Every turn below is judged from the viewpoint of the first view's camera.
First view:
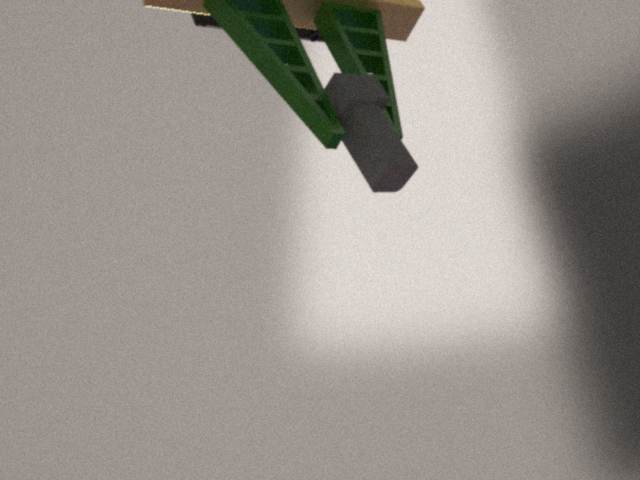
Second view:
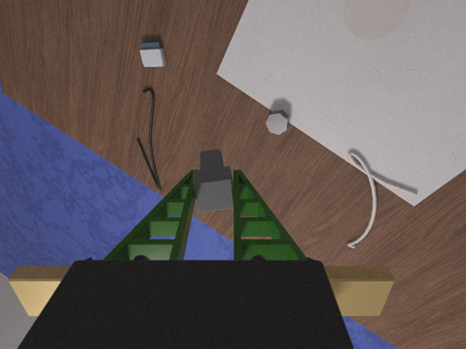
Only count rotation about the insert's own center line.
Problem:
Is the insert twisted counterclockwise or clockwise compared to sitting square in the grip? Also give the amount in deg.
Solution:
5 degrees clockwise
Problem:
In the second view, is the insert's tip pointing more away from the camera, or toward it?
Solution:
away
